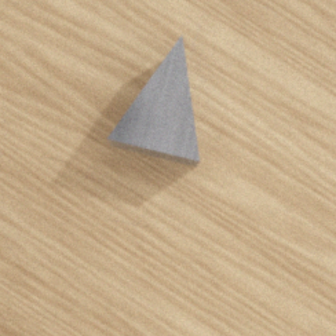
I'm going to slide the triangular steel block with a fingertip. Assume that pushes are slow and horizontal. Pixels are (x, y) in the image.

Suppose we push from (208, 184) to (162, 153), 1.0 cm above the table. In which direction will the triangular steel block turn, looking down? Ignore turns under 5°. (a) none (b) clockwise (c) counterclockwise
a
